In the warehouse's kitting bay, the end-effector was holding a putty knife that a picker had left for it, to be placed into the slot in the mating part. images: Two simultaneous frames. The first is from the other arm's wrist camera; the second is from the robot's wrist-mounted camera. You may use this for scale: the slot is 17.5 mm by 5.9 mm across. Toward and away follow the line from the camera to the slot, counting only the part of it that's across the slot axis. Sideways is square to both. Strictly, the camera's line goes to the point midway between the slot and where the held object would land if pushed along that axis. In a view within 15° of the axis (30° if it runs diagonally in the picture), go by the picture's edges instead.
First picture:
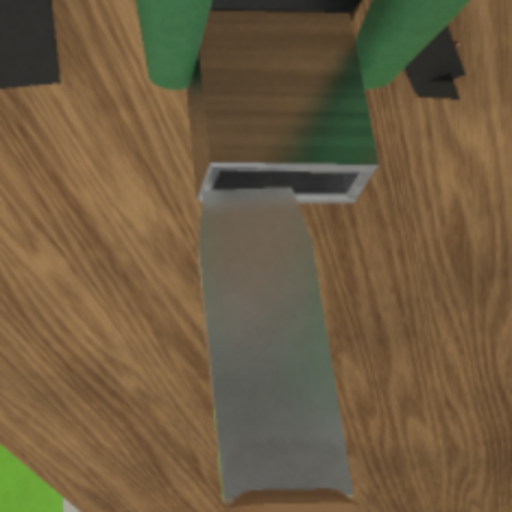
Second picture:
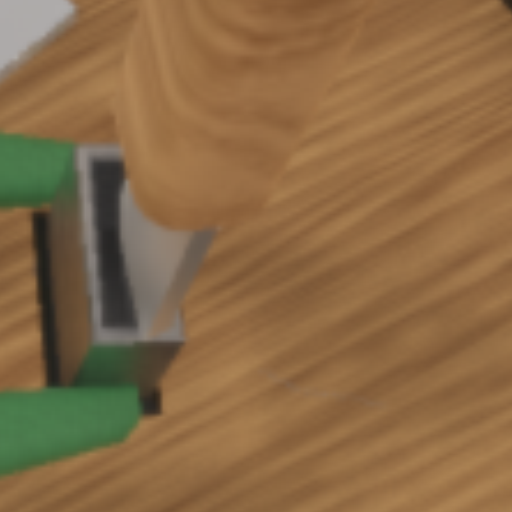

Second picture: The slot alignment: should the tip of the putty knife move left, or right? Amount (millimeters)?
3 mm left
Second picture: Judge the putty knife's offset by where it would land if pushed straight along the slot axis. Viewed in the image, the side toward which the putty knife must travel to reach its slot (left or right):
Left
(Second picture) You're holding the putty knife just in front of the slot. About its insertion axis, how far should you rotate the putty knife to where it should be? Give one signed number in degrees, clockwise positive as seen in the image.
+6°
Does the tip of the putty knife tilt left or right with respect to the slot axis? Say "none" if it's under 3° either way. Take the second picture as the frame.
none
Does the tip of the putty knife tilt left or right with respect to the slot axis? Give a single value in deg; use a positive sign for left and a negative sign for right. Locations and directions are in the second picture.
-2
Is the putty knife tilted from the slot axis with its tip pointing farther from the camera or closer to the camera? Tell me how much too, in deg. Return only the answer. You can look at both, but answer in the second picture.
1° farther
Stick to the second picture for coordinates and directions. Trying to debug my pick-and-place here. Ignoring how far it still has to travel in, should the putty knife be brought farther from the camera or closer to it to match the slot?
Farther
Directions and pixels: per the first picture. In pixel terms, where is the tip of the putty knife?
(246, 190)
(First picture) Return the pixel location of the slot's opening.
(285, 185)
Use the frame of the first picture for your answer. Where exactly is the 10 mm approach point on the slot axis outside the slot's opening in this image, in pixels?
(295, 255)
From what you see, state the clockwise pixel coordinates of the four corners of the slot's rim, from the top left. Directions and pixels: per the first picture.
(221, 172), (361, 174), (346, 197), (212, 196)
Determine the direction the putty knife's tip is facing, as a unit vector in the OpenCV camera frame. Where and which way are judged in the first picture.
[0.00, -0.86, 0.50]
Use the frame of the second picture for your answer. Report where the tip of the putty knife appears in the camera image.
(135, 285)
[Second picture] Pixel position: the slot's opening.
(129, 239)
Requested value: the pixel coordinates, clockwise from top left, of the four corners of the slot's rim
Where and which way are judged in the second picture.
(91, 158), (150, 156), (167, 322), (107, 325)
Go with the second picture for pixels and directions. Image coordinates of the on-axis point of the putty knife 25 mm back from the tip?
(167, 205)
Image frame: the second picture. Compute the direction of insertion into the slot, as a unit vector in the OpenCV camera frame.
[0.04, 0.32, 0.95]
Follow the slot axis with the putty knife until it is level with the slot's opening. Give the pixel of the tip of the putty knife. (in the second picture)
(134, 288)
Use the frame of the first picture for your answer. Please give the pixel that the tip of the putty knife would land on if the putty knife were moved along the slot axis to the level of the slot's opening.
(246, 185)
